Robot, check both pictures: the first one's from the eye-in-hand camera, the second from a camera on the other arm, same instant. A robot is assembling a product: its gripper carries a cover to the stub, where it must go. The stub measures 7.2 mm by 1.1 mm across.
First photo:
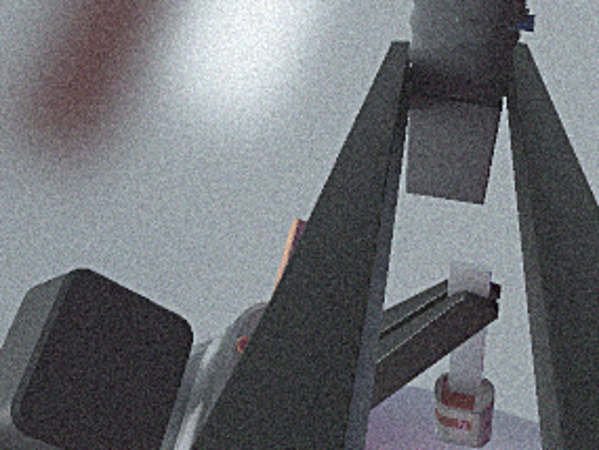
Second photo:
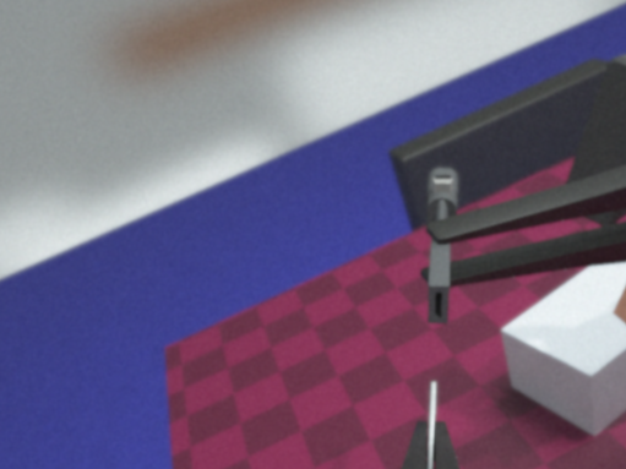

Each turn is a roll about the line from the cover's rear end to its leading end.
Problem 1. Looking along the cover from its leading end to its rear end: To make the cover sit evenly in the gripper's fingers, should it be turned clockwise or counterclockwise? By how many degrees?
7 degrees clockwise
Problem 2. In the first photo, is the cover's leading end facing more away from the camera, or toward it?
Away
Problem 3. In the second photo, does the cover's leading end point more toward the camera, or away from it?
Toward
